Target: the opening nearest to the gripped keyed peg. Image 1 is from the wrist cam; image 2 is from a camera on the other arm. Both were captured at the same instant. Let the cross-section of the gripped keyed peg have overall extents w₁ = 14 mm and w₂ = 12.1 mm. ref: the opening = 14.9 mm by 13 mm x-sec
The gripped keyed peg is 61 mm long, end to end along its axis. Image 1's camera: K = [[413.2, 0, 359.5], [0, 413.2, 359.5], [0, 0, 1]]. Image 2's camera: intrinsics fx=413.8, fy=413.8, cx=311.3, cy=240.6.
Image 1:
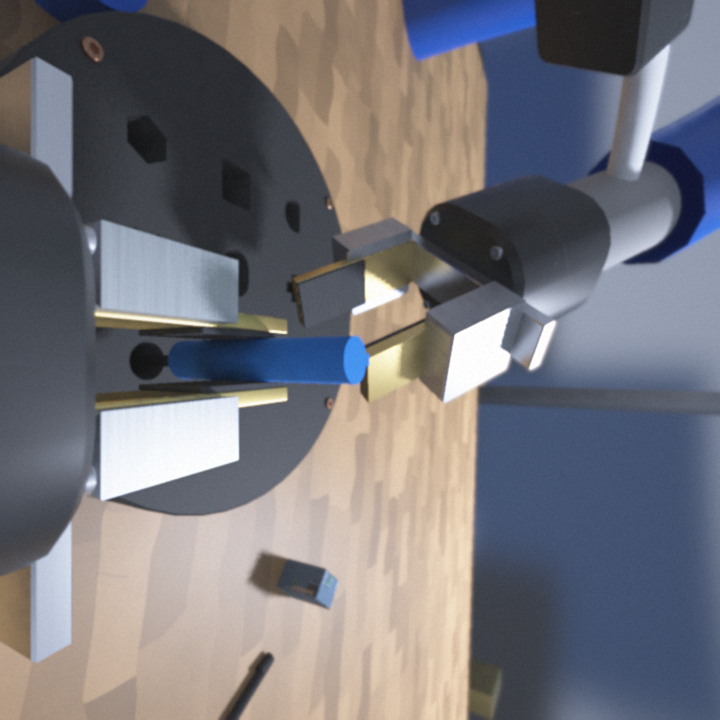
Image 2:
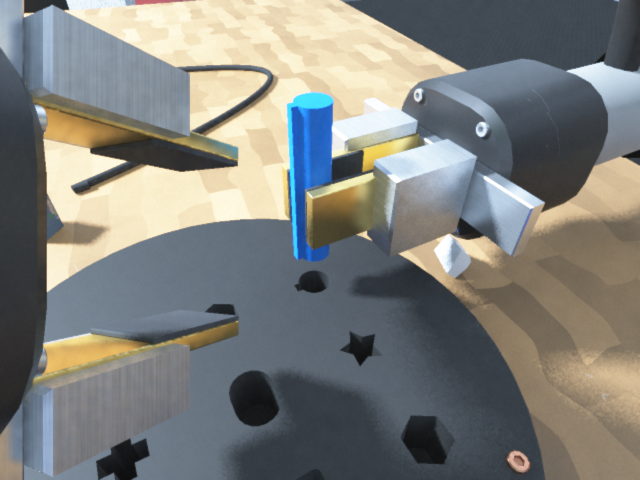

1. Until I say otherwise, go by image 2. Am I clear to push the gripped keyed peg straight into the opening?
Yes. It's lined up and straight, so push it straight in.
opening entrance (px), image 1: [147, 360]
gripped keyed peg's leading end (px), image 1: [184, 359]
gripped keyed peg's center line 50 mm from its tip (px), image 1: [319, 360]
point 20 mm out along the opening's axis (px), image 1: [189, 361]
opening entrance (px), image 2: [314, 281]
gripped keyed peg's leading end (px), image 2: [314, 251]
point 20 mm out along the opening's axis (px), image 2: [313, 245]
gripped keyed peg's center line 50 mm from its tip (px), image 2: [313, 133]
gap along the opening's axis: 17.6 mm
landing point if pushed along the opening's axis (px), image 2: [314, 281]
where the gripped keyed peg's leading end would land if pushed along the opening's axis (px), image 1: [147, 359]
